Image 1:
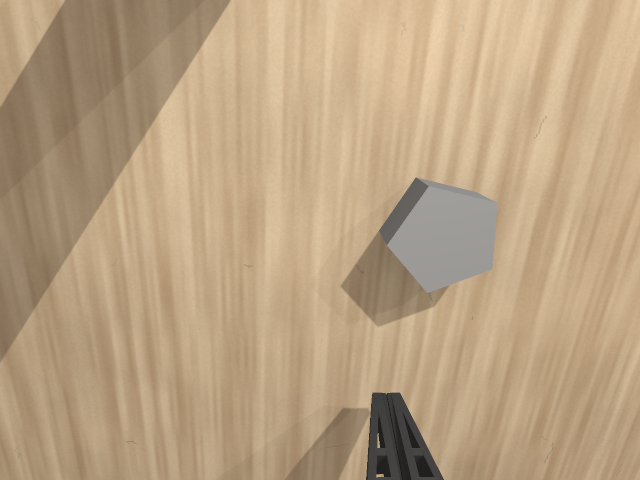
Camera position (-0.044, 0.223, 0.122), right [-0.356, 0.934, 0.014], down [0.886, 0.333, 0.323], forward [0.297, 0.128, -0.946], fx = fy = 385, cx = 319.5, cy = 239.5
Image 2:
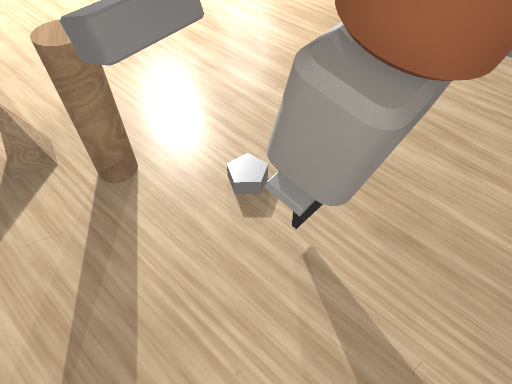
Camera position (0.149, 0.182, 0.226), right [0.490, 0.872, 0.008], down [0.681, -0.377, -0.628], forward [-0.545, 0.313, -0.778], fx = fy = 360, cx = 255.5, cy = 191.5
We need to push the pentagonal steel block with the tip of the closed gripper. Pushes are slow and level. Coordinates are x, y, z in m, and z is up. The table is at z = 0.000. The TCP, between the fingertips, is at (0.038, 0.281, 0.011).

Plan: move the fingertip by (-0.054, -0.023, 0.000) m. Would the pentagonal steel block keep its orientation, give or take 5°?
No.

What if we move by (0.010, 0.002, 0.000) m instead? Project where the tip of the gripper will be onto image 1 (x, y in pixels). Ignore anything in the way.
(379, 418)
